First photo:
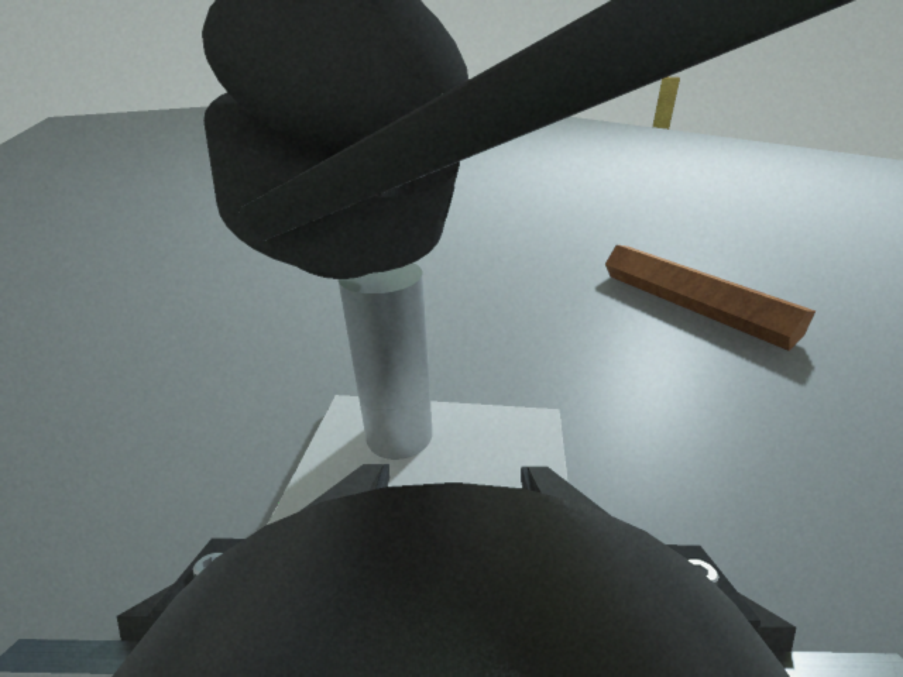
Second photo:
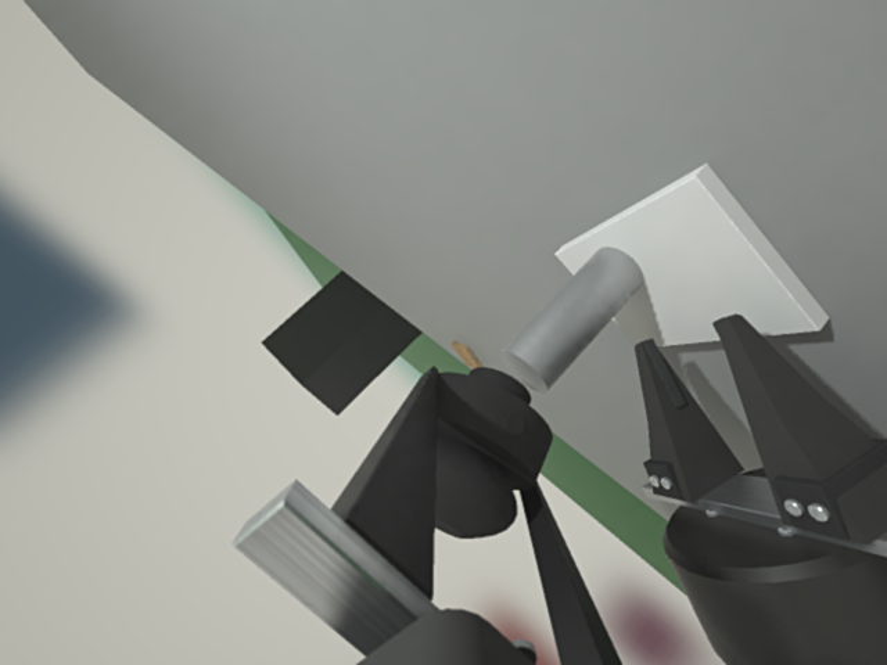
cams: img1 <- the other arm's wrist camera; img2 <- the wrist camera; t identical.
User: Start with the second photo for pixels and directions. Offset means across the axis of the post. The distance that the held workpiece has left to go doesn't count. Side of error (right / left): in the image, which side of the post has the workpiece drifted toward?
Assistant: Left
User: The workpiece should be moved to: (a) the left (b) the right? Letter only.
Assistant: b
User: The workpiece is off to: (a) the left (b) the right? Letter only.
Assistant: a
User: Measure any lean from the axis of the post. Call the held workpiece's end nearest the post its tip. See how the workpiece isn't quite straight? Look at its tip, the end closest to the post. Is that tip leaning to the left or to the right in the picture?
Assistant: Left
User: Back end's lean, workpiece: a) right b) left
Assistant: a
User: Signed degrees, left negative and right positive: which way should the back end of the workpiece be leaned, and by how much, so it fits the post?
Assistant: -15°
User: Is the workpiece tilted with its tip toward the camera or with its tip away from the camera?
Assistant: It's tilted 13° with its tip away from the camera.
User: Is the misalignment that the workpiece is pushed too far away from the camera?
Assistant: Yes
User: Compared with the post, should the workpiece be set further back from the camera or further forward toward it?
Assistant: Further forward
